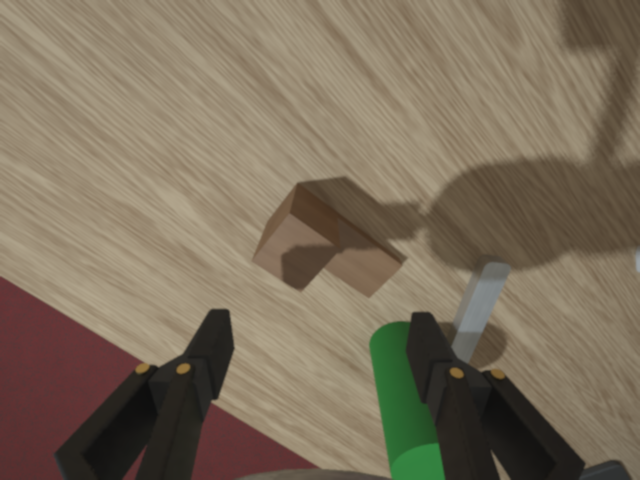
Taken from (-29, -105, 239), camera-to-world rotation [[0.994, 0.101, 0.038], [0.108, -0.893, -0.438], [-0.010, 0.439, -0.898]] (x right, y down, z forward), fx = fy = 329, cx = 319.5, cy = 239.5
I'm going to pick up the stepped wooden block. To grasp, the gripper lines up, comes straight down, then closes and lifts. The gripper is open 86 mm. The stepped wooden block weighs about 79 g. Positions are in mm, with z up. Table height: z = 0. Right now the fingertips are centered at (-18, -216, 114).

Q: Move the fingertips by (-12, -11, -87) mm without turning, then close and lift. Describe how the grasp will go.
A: It slips out as the fingers close.

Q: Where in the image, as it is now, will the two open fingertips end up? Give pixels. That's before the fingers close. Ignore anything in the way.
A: (246, 259) and (362, 260)

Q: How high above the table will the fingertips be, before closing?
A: 27 mm

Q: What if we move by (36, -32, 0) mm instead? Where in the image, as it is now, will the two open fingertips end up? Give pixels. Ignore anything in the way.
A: (299, 382) and (459, 384)

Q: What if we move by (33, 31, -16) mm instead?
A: (306, 265) and (480, 267)

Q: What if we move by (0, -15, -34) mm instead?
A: (246, 309) and (389, 311)

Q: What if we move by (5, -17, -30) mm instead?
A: (254, 317) and (399, 320)
